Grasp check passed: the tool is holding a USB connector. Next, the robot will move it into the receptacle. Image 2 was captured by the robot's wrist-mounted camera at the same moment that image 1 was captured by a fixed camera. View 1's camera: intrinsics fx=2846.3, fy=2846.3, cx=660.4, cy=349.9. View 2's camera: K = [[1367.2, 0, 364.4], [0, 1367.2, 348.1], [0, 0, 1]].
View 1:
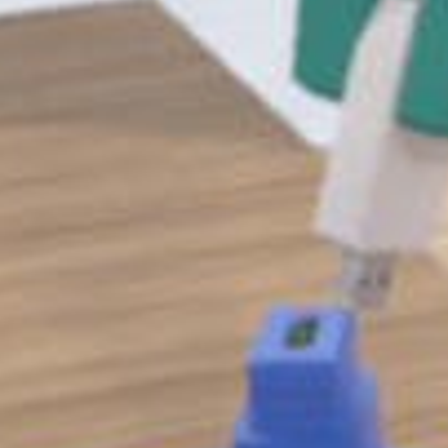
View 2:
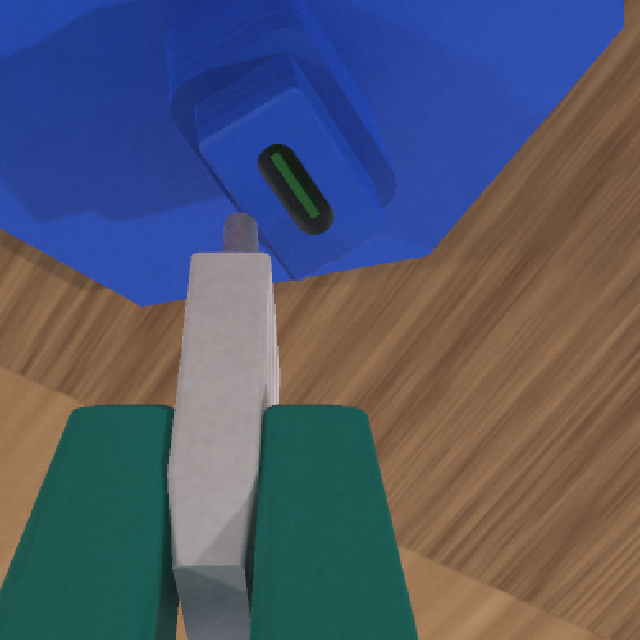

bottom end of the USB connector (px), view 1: (356, 308)
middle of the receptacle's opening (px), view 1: (301, 332)
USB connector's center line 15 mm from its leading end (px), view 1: (391, 167)
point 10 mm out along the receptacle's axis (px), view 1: (294, 241)
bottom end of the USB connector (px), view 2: (243, 247)
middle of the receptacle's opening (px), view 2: (296, 190)
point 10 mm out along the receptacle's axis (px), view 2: (309, 250)
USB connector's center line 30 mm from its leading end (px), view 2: (217, 578)
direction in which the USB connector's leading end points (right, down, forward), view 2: [0.00, -0.77, 0.63]
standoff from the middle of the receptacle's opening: 2.3 mm
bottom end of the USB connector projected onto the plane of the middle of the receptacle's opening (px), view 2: (241, 233)
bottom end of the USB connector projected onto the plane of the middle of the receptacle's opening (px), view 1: (358, 328)

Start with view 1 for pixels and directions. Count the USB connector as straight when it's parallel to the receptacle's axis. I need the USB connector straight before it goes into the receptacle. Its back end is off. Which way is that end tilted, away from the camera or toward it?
Away from the camera.

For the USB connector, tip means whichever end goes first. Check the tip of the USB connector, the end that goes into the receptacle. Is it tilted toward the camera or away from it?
Toward the camera

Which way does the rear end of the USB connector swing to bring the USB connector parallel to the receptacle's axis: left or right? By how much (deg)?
left, 17°

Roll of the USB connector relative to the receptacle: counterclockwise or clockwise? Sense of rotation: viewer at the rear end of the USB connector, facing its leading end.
clockwise

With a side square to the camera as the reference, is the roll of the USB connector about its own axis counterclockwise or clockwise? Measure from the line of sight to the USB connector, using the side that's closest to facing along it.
clockwise

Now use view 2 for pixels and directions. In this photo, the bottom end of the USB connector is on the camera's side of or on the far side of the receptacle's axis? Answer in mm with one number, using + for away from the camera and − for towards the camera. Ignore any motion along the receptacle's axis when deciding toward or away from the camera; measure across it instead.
3.0

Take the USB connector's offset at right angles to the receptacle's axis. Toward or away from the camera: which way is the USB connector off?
Away from the camera
